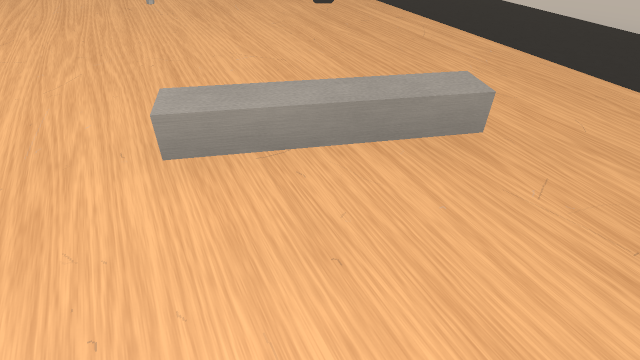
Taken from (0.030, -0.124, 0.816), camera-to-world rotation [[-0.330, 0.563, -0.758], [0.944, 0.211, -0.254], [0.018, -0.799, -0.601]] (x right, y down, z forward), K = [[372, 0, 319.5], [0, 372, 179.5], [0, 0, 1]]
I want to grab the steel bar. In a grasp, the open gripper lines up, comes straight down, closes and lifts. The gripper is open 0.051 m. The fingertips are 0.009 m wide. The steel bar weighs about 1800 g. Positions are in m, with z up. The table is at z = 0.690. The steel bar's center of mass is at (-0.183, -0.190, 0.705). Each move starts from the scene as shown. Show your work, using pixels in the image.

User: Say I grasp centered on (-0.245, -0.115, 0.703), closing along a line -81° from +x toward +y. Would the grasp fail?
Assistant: Open fingertips: (416, 92) and (487, 98)
Their height above the table: 0.013 m
Way in: clear.
The fingers overlap it by 0.017 m from their tips.
They meet a corner or a slope.
That's too steep for friction to hold.
Answer: Yes

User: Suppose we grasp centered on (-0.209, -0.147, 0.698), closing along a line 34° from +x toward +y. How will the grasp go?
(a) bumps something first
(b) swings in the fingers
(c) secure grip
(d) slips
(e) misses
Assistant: Open fingertips: (384, 99) and (414, 132)
Their height above the table: 0.008 m
Way in: clear.
The fingers overlap it by 0.022 m from their tips.
Width at the pads: 0.037 m
Once gripped, the pads press on it head-on.
Weight: about 1800 g
Center of mass: (328, 111), 0.050 m horizontally from the middle of where it's gripped
That's more twist than the pads can resist.
Answer: b
